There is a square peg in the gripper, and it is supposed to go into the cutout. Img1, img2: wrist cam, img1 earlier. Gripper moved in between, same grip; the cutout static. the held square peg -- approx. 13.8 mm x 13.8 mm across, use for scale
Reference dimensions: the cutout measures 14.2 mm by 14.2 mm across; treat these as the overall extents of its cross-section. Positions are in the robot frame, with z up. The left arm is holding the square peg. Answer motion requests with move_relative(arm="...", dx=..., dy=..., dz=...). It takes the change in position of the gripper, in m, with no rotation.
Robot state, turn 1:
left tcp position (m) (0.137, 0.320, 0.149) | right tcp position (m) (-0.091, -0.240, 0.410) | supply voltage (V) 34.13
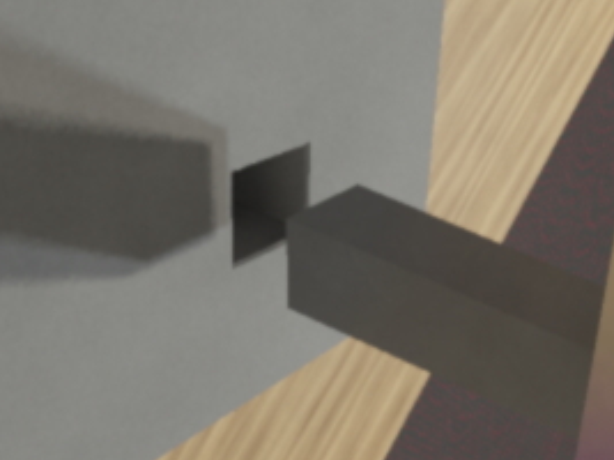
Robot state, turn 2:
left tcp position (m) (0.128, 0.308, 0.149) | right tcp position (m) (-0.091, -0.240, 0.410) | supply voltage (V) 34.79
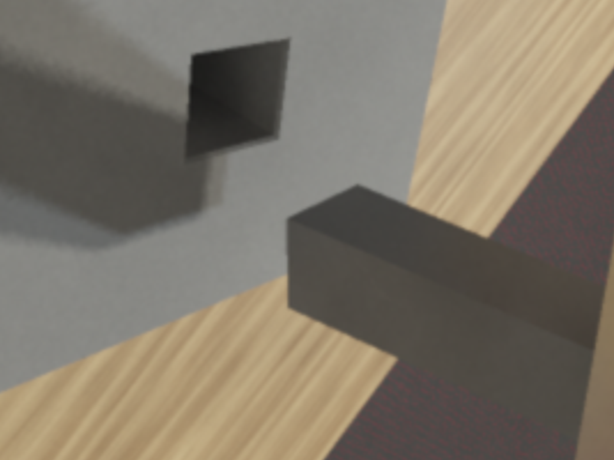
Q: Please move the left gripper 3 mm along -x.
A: move_relative(arm="left", dx=-0.003, dy=0.000, dz=0.000)
